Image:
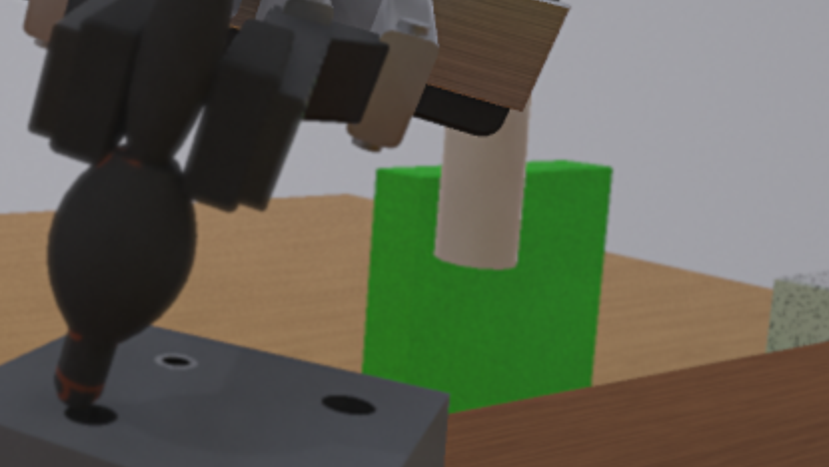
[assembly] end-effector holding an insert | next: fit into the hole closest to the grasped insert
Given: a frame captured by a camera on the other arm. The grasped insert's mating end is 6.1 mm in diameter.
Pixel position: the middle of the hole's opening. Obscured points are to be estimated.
[90, 414]
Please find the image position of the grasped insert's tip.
[74, 397]
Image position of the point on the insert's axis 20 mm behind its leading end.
[117, 256]
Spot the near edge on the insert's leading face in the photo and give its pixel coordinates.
[72, 408]
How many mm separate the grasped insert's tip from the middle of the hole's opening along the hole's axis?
1.5 mm
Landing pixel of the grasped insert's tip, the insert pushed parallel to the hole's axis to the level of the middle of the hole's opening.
[73, 409]
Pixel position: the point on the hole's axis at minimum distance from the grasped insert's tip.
[91, 402]
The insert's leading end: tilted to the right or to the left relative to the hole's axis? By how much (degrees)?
13 degrees left
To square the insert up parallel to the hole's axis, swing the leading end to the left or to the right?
right
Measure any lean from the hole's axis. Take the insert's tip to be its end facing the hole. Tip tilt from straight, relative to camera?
14° away from the camera.
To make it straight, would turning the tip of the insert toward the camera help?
Yes
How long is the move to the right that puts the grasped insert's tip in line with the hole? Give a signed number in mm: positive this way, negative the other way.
2.1
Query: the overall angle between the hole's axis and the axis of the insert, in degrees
19
